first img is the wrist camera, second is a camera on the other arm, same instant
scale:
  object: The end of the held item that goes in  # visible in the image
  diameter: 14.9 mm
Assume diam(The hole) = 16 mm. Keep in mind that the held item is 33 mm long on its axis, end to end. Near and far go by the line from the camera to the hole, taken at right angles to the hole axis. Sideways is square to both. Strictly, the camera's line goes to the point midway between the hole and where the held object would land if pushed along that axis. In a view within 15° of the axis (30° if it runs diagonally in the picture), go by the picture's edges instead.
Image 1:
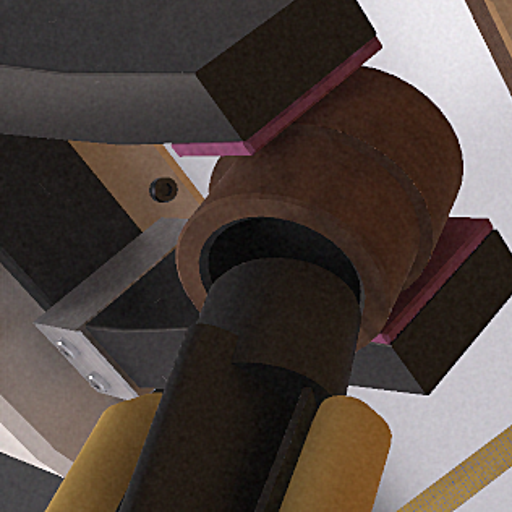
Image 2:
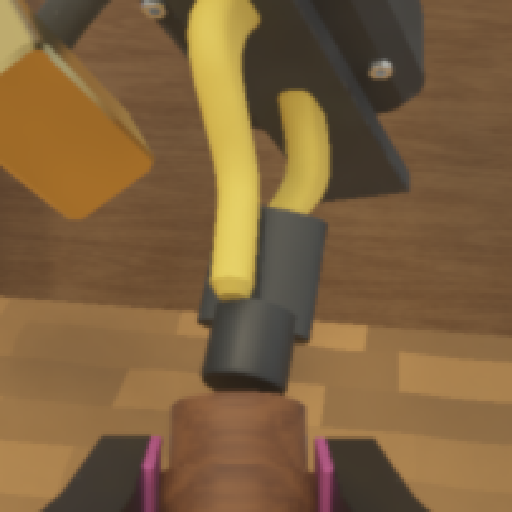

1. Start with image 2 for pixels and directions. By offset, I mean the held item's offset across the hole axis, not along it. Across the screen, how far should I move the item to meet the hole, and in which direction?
1 mm to the left
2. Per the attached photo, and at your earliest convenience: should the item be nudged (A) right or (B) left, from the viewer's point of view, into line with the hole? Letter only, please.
B
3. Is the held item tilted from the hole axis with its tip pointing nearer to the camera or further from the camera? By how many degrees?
nearer, 5.8°
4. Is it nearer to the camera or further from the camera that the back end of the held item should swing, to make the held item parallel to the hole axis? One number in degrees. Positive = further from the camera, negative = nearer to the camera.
-5.8
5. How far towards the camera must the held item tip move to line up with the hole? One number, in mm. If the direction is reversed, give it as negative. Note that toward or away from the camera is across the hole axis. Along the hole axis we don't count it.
2
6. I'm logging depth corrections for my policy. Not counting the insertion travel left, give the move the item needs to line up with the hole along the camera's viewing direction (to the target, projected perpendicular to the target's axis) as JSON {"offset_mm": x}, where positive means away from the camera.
{"offset_mm": -2}
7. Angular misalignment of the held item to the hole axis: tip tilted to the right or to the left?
left
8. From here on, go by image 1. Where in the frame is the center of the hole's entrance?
(282, 284)
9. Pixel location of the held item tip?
(286, 307)
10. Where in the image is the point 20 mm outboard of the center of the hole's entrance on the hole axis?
(191, 432)
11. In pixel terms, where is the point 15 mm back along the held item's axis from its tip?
(250, 433)
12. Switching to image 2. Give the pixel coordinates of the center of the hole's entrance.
(238, 406)
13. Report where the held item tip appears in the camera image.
(242, 387)
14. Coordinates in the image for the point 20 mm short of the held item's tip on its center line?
(262, 280)
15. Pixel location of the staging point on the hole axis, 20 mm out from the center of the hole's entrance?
(239, 290)
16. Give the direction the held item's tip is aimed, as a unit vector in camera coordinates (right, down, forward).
[-0.18, 0.85, -0.50]
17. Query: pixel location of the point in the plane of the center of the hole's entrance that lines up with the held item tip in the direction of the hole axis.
(242, 408)
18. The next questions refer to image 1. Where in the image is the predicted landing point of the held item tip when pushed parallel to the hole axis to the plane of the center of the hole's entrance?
(299, 284)
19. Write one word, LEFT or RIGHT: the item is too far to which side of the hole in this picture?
RIGHT
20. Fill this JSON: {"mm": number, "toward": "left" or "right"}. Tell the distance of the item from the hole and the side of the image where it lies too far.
{"mm": 2, "toward": "right"}
